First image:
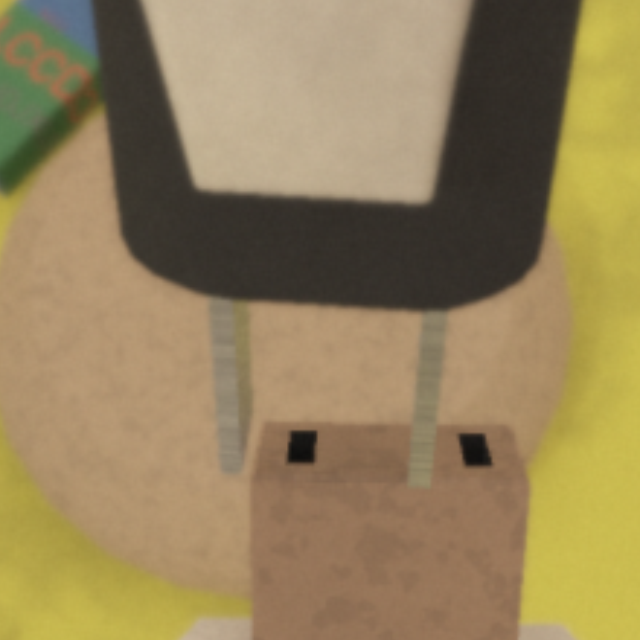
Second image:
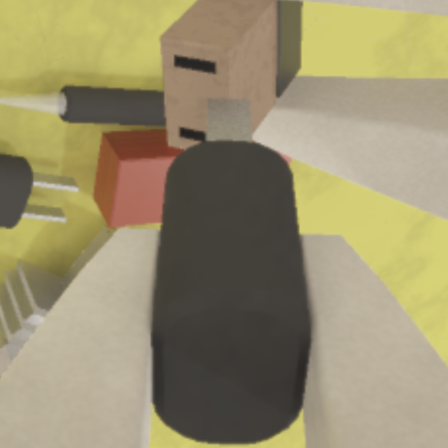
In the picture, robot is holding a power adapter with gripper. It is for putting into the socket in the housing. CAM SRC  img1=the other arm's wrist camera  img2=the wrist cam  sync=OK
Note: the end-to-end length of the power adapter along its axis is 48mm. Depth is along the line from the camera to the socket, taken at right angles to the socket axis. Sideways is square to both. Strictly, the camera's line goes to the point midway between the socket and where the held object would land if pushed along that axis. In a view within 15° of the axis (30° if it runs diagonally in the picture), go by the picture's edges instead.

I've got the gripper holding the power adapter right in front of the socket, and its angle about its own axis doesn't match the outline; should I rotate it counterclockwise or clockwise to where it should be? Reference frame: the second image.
Rotate it 4° counterclockwise.

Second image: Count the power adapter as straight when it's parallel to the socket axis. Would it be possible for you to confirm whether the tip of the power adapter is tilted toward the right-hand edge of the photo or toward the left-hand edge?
It is tilted toward the left-hand edge.

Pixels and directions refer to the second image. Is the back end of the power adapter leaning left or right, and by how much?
Right, 19°

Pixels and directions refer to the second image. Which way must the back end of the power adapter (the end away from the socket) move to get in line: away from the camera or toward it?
Away from the camera

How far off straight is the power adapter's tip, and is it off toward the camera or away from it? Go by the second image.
14°, away from the camera

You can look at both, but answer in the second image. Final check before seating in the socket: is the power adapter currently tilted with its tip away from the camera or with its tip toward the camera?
It is tilted with its tip 14° away from the camera.

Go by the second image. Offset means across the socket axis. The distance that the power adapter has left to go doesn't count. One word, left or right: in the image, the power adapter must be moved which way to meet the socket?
left

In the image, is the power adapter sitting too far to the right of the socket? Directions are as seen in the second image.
Yes

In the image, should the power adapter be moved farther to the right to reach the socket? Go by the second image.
No
